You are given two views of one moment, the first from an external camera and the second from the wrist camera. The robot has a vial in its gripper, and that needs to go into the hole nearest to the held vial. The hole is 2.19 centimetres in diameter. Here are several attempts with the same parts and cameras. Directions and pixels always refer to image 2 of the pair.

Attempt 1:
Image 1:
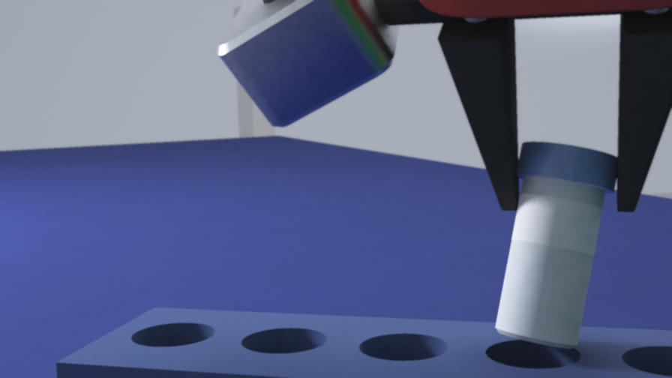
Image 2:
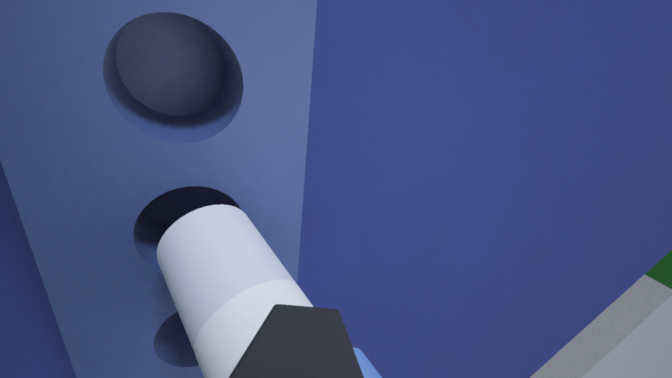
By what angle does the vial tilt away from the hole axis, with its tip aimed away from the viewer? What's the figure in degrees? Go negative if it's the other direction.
-11
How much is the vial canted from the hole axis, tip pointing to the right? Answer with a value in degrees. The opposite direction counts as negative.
-12

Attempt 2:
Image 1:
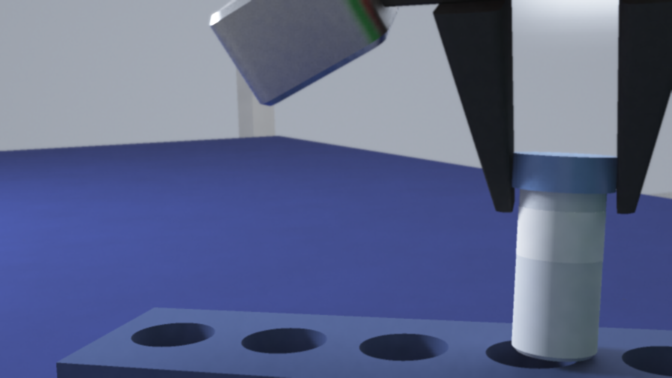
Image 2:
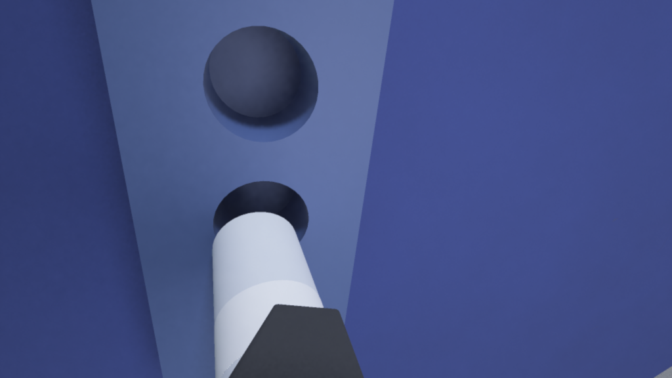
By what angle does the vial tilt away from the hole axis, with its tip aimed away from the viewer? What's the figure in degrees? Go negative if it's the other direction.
-3
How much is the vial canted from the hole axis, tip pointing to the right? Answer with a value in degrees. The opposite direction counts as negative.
-3

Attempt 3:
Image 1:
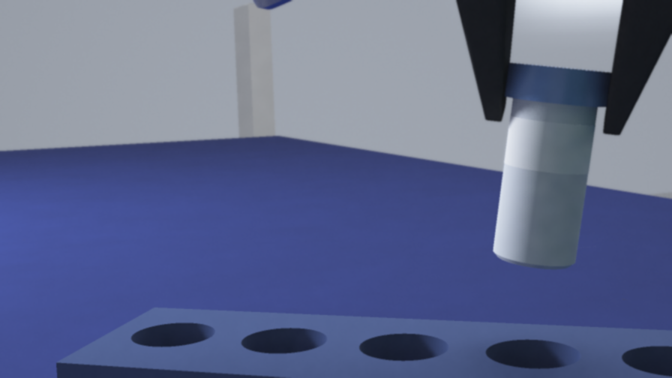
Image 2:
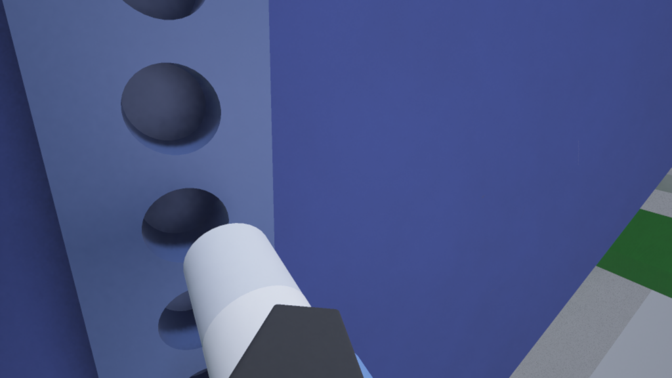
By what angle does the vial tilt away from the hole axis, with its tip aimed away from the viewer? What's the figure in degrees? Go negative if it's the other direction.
-7

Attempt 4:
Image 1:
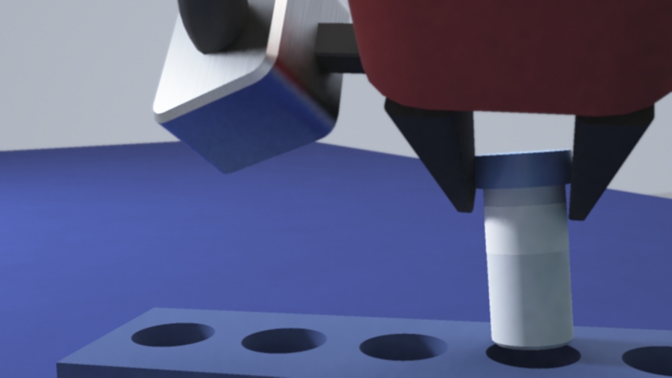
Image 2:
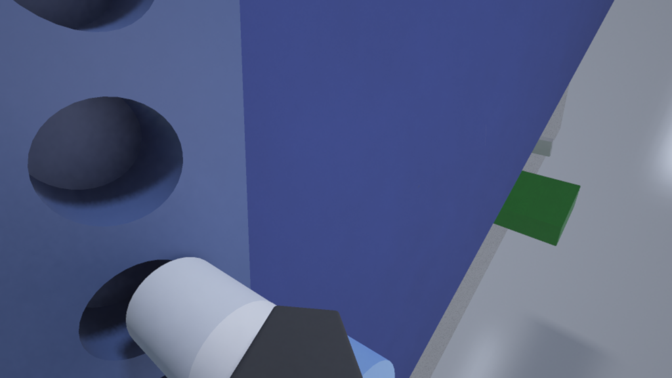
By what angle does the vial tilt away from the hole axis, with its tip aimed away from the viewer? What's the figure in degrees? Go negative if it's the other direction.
+2
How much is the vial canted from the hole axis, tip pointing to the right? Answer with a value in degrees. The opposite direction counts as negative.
-5

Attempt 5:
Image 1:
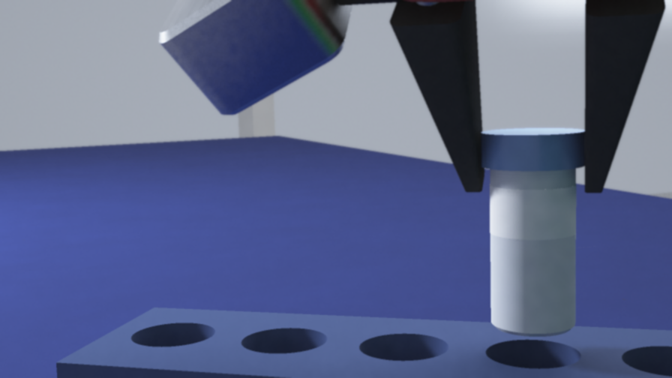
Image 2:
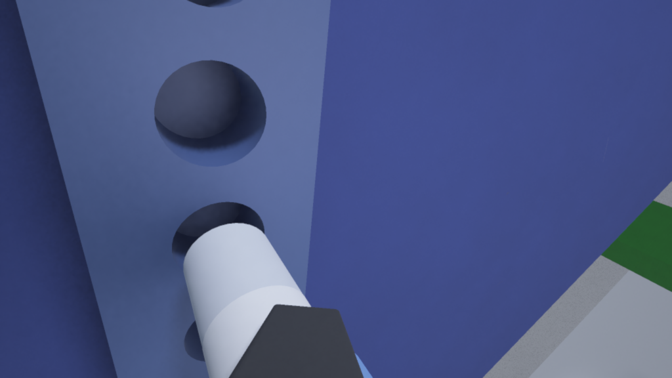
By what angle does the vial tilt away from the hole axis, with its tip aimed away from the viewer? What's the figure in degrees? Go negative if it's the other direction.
0
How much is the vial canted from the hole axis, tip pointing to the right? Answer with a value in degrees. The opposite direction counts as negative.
0

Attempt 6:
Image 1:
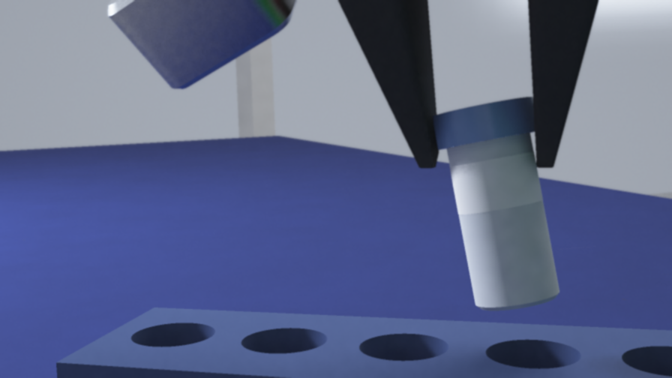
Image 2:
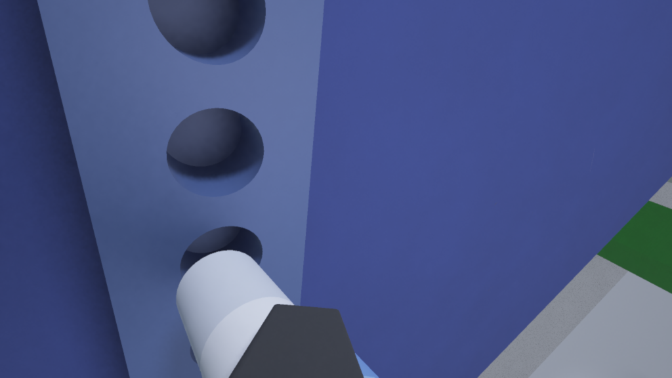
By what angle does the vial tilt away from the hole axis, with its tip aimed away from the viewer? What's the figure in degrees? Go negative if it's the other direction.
+9
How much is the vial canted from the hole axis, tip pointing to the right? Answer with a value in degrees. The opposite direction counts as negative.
-6
